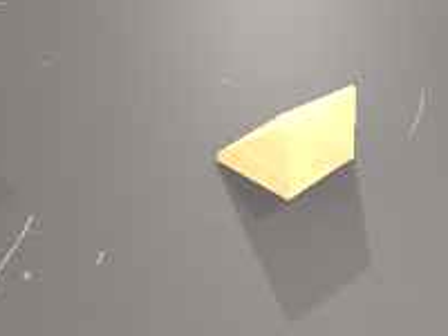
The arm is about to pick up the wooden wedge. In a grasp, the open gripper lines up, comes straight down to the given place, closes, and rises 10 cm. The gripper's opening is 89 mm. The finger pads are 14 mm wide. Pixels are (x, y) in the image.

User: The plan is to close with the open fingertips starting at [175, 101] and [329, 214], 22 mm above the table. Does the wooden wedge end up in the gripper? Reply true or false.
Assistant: false
